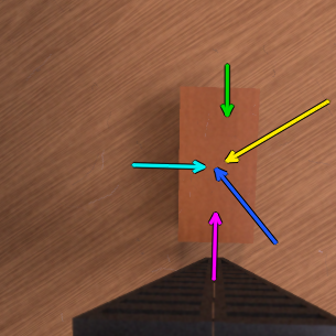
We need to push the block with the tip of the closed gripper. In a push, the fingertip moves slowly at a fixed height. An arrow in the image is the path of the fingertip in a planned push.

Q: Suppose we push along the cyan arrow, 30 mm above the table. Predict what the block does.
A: It slides along with almost no turn.
